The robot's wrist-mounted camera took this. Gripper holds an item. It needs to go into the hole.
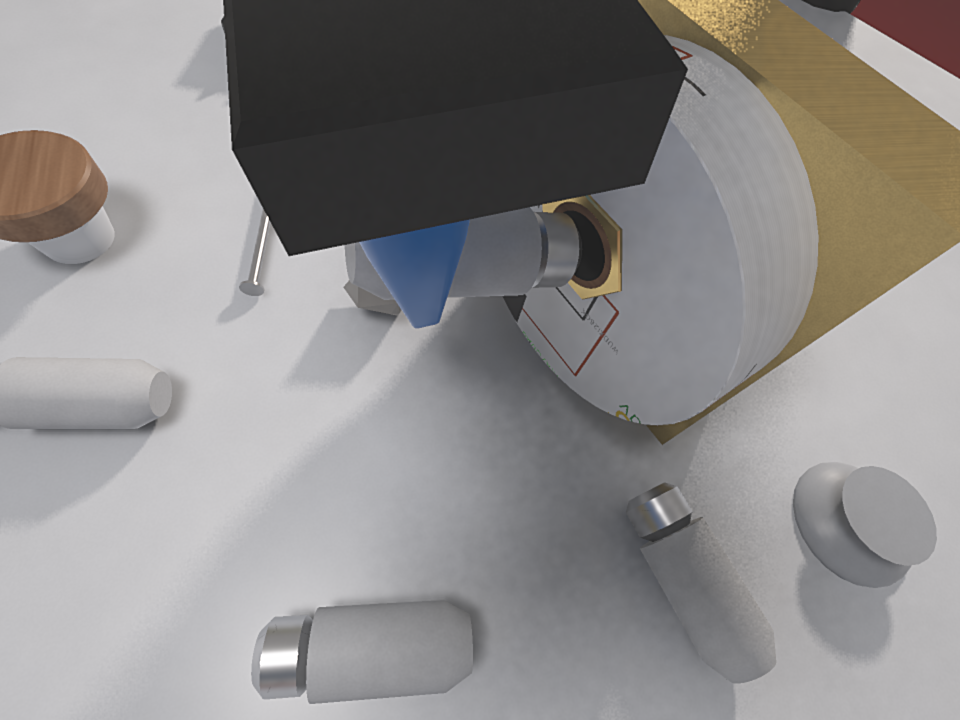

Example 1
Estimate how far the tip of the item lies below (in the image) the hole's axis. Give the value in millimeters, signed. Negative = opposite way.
-0.3
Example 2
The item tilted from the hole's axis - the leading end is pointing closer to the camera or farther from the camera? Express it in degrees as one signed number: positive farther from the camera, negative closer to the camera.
1
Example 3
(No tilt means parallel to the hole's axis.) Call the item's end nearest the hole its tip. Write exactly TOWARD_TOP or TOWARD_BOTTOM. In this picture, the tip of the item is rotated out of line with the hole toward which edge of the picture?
TOWARD_BOTTOM
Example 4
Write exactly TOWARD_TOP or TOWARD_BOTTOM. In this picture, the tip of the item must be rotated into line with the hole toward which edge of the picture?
TOWARD_TOP
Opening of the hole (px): (578, 246)
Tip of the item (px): (567, 250)
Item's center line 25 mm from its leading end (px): (478, 250)
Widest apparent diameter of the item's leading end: 51 px
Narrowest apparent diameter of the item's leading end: 28 px
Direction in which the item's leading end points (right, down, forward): [0.92, -0.08, 0.38]
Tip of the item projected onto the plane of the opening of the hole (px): (578, 245)
